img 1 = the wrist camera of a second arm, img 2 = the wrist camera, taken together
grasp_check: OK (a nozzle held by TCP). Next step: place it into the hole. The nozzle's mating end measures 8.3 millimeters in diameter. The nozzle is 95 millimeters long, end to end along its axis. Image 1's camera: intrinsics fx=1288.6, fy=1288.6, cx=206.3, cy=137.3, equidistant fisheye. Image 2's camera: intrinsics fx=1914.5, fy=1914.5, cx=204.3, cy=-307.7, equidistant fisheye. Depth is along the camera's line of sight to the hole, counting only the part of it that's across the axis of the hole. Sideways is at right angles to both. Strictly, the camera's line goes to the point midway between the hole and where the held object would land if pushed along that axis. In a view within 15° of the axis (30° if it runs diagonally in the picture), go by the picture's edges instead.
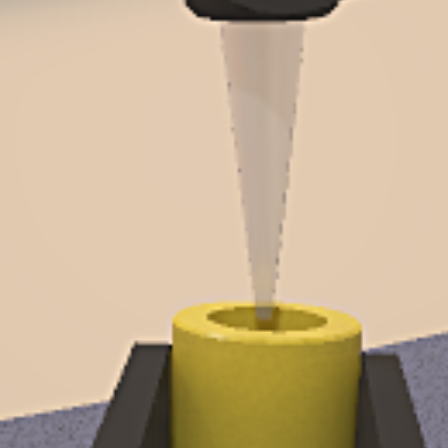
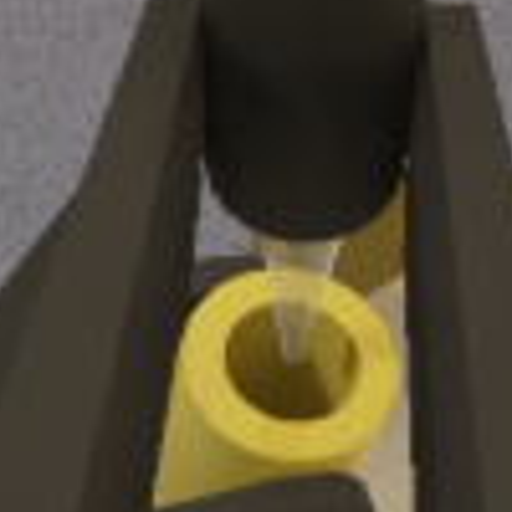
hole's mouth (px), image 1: [267, 318]
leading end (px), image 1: [263, 316]
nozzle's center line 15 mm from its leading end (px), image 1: [263, 169]
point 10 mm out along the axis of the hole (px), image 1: [272, 219]
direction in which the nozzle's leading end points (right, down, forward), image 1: [0.02, 0.98, 0.22]
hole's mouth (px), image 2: [292, 360]
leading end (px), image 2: [292, 355]
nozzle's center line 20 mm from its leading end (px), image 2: [300, 237]
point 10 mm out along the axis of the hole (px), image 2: [315, 305]
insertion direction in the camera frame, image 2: [-0.15, 0.73, 0.67]
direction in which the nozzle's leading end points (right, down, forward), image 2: [0.01, 0.74, 0.68]
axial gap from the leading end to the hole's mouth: 0.2 mm
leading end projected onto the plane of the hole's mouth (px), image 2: [292, 356]
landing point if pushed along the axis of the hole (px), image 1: [263, 318]
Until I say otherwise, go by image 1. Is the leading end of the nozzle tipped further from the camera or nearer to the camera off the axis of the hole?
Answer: further
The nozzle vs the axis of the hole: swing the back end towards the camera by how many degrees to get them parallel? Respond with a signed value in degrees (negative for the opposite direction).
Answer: -9
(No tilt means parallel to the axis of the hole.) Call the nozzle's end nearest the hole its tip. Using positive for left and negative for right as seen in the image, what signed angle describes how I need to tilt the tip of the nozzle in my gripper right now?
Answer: 3°
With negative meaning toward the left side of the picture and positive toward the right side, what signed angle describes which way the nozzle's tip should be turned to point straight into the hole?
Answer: -3°
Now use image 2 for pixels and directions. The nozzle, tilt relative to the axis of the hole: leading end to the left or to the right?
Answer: right
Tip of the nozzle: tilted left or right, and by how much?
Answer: Right by 9°
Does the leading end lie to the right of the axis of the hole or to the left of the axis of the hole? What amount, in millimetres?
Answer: left, 0.1 mm
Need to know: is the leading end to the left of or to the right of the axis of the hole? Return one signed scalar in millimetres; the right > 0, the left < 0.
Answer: -0.1
